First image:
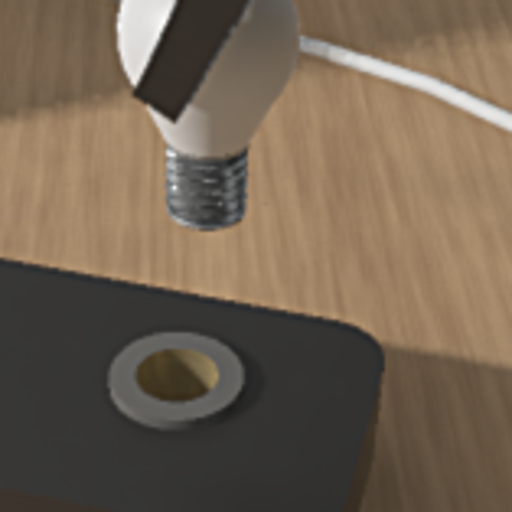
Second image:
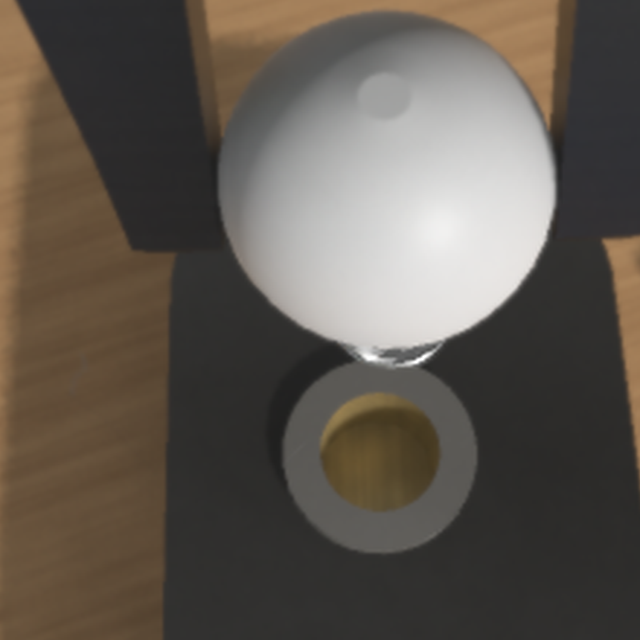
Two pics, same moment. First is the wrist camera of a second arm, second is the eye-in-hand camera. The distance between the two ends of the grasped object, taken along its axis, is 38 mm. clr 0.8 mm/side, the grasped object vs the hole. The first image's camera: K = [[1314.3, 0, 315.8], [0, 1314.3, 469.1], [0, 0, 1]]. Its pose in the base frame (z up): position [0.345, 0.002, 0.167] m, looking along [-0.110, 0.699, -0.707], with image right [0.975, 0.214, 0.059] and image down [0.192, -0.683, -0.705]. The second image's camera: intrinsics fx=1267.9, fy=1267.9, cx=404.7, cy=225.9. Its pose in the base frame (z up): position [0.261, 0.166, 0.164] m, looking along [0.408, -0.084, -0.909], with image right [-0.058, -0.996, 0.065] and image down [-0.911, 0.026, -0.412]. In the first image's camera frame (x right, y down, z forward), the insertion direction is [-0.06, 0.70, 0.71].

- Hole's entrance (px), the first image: [176, 374]
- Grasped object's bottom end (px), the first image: [206, 211]
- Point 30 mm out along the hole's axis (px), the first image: [173, 220]
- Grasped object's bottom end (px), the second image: [391, 308]
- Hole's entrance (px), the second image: [380, 451]
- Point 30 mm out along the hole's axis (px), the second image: [396, 368]
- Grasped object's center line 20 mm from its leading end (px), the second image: [388, 217]
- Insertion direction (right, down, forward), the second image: [-0.07, 0.41, 0.91]
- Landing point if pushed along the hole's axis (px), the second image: [375, 409]
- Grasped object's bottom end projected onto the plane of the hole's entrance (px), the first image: [206, 379]

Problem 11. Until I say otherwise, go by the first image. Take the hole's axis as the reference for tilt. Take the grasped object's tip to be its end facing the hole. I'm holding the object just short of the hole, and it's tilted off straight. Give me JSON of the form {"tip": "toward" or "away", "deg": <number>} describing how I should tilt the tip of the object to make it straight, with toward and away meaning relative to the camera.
{"tip": "away", "deg": 3.6}

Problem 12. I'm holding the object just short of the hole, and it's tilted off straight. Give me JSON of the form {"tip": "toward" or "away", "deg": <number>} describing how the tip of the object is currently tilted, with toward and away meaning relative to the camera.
{"tip": "toward", "deg": 3.6}

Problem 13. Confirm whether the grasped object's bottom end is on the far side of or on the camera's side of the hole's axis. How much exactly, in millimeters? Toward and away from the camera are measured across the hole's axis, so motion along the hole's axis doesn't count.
1 mm to the camera's side

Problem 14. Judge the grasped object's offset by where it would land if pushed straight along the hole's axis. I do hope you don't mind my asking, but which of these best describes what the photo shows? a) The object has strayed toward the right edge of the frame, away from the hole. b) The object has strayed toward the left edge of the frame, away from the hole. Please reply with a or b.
a

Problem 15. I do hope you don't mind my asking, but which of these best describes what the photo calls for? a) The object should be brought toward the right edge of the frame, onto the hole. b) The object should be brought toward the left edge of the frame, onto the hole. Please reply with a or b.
b
